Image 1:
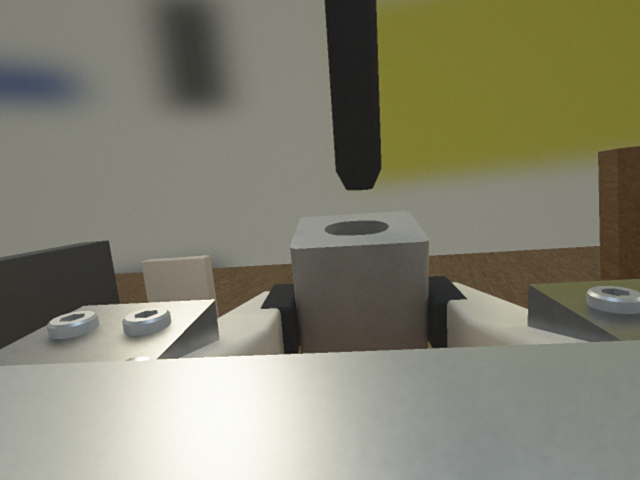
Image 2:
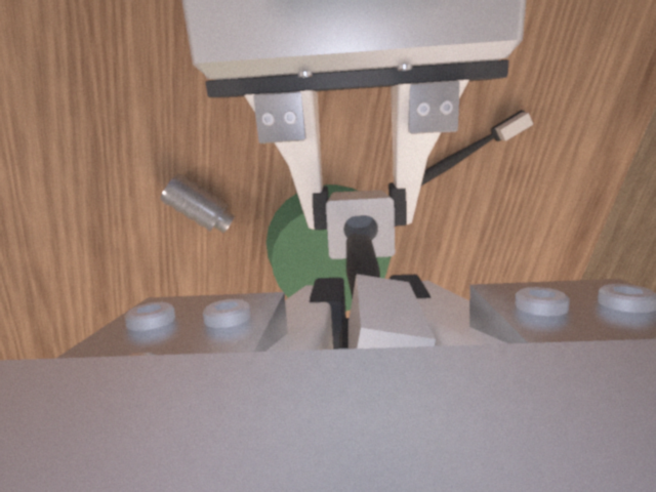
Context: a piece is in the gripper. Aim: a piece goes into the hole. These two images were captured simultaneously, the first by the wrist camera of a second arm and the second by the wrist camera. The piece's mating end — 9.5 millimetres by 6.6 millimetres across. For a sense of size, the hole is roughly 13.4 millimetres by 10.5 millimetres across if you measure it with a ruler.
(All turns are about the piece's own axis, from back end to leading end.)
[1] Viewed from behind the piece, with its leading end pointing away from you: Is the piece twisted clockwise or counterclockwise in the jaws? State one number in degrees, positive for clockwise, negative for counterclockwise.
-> 12

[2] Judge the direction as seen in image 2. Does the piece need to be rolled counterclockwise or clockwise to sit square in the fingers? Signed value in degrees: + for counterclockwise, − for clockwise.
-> 12

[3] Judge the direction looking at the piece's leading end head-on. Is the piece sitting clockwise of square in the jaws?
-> no

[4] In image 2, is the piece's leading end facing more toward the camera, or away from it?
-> away
